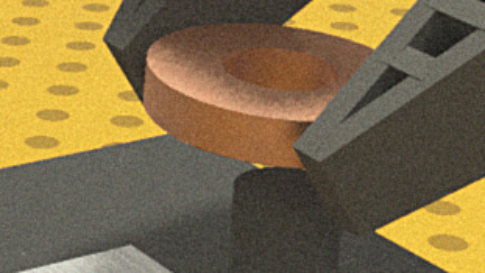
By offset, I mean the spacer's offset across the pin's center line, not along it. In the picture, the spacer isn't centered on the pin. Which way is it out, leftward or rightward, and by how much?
Leftward, 3 mm

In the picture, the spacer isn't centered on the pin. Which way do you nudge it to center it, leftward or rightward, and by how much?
Rightward, 3 mm

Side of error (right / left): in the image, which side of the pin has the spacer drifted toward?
Left

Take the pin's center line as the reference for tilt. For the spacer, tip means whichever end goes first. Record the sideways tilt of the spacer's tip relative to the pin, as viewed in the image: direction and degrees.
Left, 2°

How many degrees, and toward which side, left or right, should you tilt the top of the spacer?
2 degrees, left

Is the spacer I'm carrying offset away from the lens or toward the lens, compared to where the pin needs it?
It's offset toward the lens.

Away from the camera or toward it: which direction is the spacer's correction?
Away from the camera.
